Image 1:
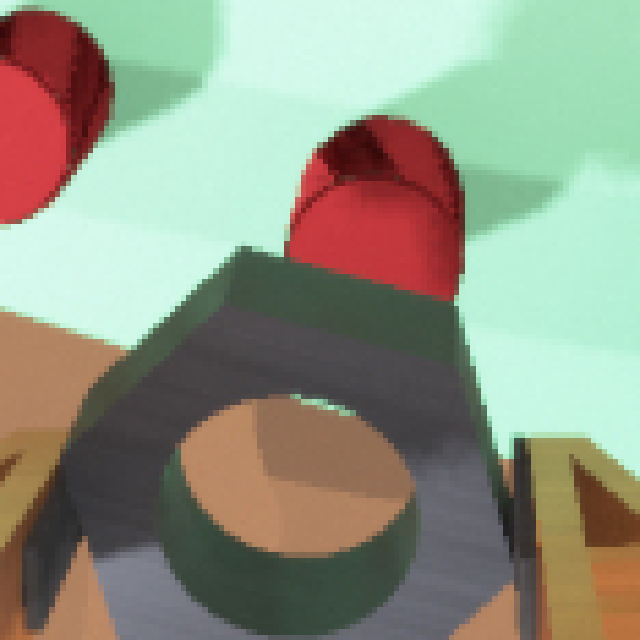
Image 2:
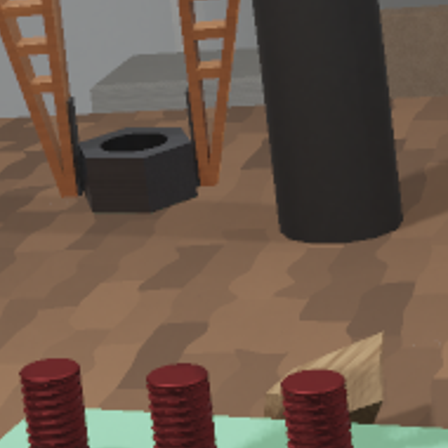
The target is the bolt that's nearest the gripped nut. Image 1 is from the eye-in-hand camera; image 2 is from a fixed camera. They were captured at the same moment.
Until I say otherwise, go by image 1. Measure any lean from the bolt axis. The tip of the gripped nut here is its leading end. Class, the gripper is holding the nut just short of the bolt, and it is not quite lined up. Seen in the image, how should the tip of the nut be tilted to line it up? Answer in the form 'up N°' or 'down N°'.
down 2.1°
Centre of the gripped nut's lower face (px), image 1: [300, 445]
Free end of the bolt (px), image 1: [373, 262]
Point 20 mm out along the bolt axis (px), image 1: [365, 324]
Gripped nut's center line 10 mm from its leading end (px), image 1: [291, 499]
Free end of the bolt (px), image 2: [176, 373]
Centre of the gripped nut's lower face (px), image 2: [140, 196]
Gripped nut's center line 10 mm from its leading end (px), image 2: [135, 156]
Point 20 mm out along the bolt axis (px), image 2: [167, 294]
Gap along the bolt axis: 45.1 mm
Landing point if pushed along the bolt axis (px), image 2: [162, 377]
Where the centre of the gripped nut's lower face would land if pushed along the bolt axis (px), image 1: [332, 280]
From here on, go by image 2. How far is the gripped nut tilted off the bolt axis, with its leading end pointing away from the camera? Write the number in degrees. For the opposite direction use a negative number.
2.1
